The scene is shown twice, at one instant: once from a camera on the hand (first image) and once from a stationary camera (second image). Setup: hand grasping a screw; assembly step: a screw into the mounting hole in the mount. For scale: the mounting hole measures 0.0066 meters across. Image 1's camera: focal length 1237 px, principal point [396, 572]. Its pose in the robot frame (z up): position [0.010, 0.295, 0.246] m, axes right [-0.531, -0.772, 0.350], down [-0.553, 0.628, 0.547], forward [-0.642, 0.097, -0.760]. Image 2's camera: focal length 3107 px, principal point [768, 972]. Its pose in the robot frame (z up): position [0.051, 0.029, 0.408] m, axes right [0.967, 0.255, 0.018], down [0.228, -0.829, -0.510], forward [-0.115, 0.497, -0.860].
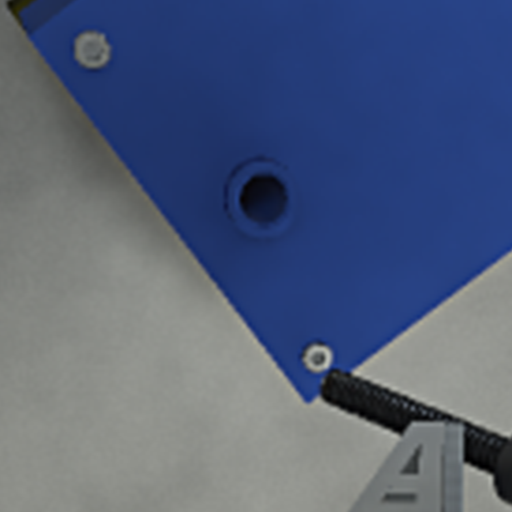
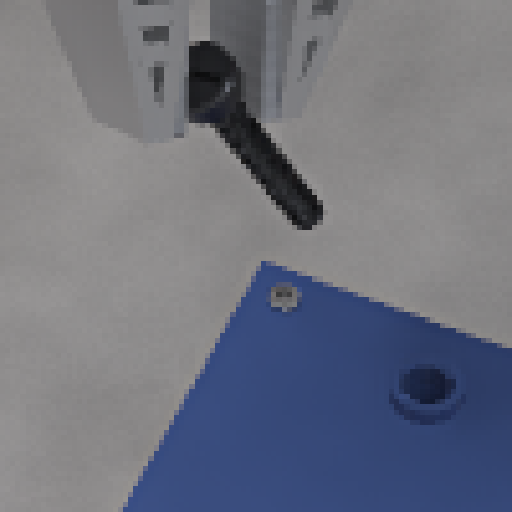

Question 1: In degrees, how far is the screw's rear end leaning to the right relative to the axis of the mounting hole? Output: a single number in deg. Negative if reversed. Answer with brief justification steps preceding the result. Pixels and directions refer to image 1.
Tip at [332, 386]
30 mm back along its center line: [493, 453]
If it were straight, that would be at [396, 477]
The difference has a component of 105.5 px to the right
At about 8.19 px/mm, that's 105.5 / 8.19 = 12.9 mm
Its rear end leans asin(12.9 / 30) = 25° that way, so its tip points to the left
So: 25
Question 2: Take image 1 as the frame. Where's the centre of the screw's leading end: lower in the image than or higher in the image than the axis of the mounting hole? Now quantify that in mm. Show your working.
Tip at [332, 386], mounting hole at [264, 200]
Gap along the axis ≈ 15.9 mm
Pushed straight in, it lands at [305, 347]
Its miss has a component of 150.6 px toward the bottom of the picture
Scale that way ≈ 7.08 px/mm
Offset = 150.6 / 7.08 = 21.3 mm
So: 21.3 mm lower
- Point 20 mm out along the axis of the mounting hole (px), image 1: [296, 236]
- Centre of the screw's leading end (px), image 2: [307, 214]
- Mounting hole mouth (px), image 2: [426, 382]
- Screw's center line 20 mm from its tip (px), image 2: [251, 144]
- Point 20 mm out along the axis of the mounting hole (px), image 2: [432, 284]
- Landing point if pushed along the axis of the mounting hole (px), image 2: [306, 293]
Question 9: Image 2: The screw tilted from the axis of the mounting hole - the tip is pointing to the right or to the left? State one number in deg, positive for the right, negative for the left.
20
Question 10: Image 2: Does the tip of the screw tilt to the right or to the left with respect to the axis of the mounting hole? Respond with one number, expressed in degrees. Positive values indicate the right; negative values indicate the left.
20
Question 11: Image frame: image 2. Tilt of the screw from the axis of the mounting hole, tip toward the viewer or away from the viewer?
Away
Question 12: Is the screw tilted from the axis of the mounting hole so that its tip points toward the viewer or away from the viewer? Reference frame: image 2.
Away
